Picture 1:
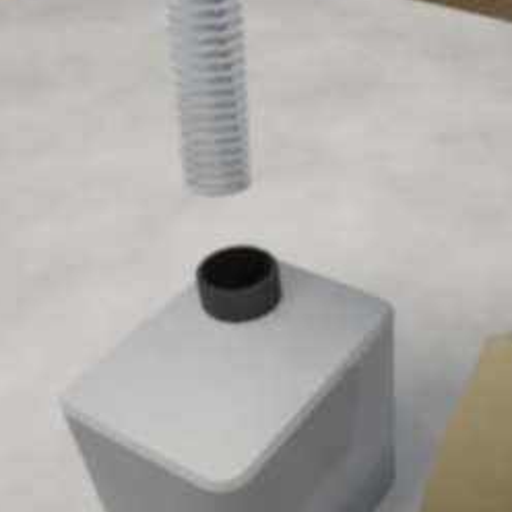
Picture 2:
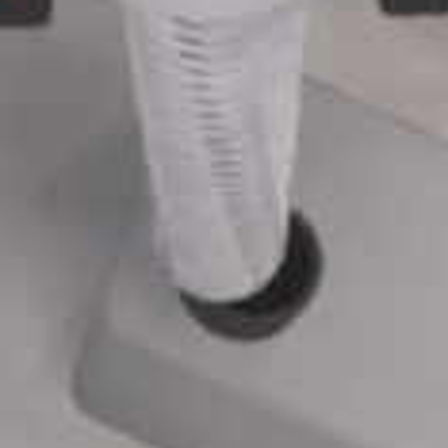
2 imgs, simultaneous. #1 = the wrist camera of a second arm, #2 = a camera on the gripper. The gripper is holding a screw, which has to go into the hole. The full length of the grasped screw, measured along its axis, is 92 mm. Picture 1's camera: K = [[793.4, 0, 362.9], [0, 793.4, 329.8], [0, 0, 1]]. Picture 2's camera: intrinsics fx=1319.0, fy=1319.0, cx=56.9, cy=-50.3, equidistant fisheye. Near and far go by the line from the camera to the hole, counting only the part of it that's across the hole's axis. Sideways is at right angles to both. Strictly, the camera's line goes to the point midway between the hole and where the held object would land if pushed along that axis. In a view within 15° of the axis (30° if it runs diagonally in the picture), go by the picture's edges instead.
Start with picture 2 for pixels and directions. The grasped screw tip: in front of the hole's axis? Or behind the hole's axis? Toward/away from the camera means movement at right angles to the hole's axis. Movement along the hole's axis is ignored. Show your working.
Picture 2: bottom at (220, 243), hole at (255, 258)
Picture 1: bottom at (217, 184), hole at (236, 268)
Let g be the gap along the axis, d the offset away from picture 2's camera, and s the offset to the right in picture 2
s ≈ -4.9 mm
In picture 2 it looks -0.7 mm out along the axis: 0.36 g + 0.93 d + 0.04 s = -0.7
In picture 1 it looks 19.3 mm out along the axis: 0.8 g - 0.45 d - 0.39 s = 19.3
Solving: g = 17.6 mm, d = -7.4 mm
Final answer: In front
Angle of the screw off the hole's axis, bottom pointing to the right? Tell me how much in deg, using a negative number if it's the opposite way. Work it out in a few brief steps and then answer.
Bottom at (220, 243)
50 mm back along its center line: (216, 45)
If it were straight, that would be at (312, 67)
The difference has a component of 94.5 px to the left
At about 11.15 px/mm, that's 94.5 / 11.15 = 8.5 mm
Its top leans asin(8.5 / 50) = 10° that way, so its bottom points to the right
Final answer: +10
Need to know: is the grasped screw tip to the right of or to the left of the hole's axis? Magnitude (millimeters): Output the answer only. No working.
4.9 mm left
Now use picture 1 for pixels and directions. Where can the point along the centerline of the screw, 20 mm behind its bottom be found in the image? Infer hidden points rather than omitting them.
(211, 95)
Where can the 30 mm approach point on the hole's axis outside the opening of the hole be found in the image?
(216, 153)
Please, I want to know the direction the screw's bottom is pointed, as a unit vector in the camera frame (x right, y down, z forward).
[-0.03, 0.84, 0.54]
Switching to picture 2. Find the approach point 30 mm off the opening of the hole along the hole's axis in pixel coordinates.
(303, 180)
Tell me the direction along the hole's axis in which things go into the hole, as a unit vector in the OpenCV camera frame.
[-0.05, 0.51, 0.86]
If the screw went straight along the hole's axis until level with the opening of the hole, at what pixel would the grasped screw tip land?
(198, 283)
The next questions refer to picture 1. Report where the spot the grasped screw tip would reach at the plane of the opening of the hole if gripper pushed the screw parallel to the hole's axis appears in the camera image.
(229, 247)
